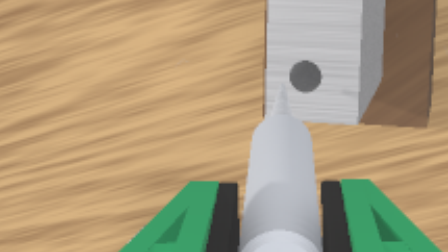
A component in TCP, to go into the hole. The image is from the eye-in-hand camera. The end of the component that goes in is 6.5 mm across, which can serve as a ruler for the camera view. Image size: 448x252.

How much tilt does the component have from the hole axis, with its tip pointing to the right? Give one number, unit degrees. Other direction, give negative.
-10

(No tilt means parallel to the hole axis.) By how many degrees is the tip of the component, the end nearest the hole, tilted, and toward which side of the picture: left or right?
10° to the left

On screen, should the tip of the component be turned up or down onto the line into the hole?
down

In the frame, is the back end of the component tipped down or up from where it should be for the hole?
down

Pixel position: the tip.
(282, 86)

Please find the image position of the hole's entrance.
(305, 76)

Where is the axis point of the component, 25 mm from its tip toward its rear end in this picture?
(282, 113)

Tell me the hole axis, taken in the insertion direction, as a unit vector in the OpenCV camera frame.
[0.23, -0.17, 0.96]

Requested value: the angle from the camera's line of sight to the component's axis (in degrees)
13

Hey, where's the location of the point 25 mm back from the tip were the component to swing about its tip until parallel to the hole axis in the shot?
(259, 106)

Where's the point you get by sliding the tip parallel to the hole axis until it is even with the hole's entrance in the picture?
(295, 74)
